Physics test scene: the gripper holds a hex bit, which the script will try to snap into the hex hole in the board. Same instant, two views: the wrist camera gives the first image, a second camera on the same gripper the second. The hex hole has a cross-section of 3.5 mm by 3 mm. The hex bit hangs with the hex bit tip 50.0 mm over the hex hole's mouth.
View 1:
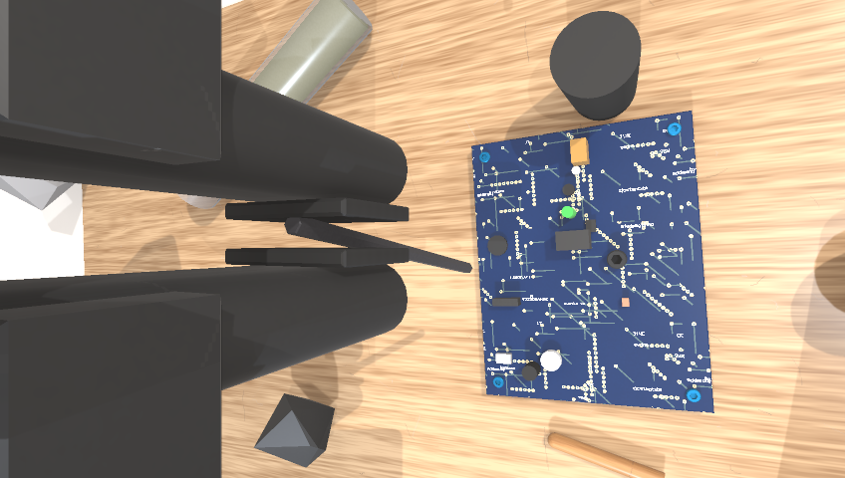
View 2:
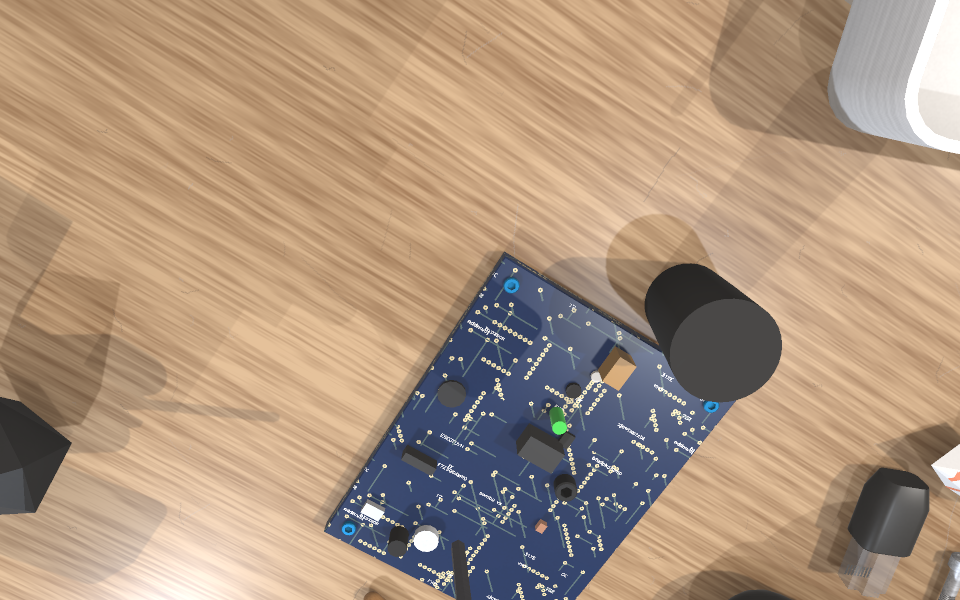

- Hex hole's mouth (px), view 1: (616, 259)
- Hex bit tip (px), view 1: (467, 268)
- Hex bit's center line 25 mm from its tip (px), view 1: (429, 258)
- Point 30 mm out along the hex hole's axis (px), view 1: (611, 263)
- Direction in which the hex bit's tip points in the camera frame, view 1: [0.43, 0.14, 0.89]
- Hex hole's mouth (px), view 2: (566, 492)
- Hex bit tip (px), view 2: (457, 545)
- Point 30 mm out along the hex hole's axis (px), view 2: (580, 561)
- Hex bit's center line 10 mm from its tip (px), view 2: (460, 572)
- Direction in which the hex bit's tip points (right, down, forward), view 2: [-0.08, -0.21, 0.97]
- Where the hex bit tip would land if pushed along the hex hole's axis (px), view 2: (461, 430)
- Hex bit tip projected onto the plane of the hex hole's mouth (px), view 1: (514, 261)
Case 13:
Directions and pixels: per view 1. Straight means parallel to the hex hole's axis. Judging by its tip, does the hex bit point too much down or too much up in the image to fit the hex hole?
down
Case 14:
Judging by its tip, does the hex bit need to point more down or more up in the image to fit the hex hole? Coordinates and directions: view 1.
up
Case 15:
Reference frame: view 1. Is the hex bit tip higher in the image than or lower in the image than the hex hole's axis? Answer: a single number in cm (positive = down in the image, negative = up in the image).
0.12
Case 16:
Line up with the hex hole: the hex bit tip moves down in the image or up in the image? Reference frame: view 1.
Up
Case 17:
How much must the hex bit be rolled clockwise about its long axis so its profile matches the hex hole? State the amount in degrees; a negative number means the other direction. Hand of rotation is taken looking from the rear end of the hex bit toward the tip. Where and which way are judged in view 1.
-4
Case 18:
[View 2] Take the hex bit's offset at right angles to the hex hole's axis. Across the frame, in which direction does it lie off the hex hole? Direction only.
left
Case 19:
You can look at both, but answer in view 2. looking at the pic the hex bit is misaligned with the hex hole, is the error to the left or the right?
to the left
